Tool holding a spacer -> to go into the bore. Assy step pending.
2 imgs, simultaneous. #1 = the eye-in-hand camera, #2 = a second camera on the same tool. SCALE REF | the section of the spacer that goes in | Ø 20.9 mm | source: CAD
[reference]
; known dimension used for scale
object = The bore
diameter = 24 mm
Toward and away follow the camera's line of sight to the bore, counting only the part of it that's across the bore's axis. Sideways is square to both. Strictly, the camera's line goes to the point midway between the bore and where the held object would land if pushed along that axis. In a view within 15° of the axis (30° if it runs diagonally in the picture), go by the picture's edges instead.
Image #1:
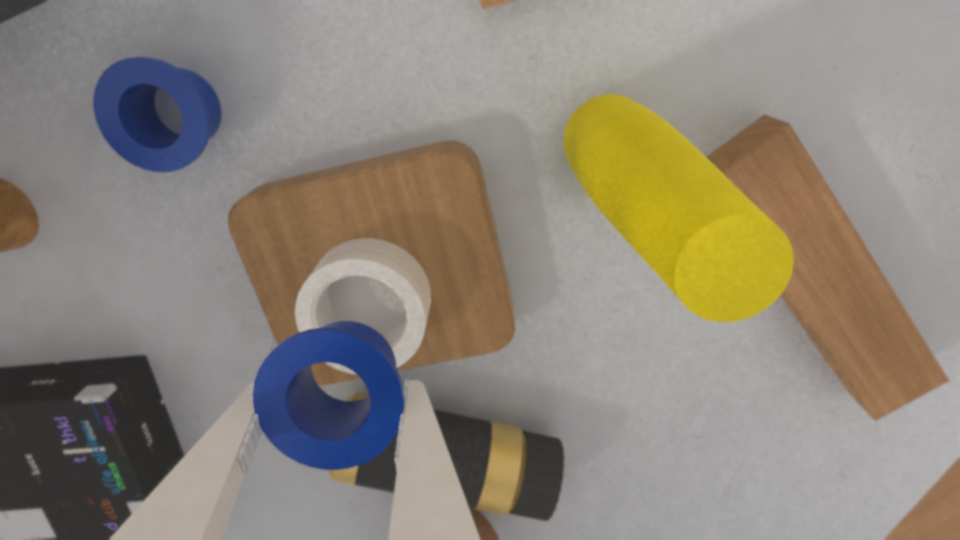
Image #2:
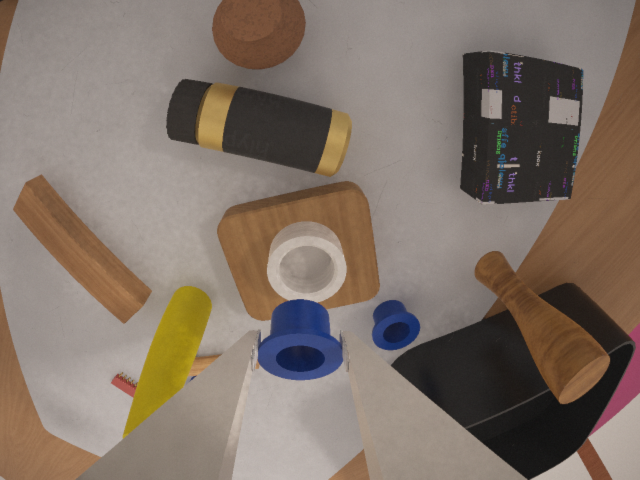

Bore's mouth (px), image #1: (360, 319)
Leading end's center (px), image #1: (348, 366)
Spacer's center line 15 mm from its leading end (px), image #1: (331, 396)
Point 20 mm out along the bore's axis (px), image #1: (342, 360)
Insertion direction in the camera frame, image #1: [0.02, -0.40, 0.92]
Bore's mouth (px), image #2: (306, 272)
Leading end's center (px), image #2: (300, 318)
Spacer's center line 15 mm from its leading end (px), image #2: (300, 353)
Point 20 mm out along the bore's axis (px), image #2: (308, 300)
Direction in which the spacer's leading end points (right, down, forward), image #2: [-0.04, -0.59, 0.81]
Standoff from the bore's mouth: 27.5 mm
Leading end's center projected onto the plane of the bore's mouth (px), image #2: (299, 277)
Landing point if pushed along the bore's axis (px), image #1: (371, 309)
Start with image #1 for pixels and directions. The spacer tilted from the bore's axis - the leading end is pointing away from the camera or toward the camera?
Away
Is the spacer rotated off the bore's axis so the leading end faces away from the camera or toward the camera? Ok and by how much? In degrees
Away, 10°
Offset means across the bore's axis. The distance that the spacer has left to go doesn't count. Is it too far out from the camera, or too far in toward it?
Too far in toward the camera, 4.0 mm.
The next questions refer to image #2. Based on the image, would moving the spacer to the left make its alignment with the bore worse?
Yes
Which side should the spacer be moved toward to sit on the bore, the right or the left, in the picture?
right
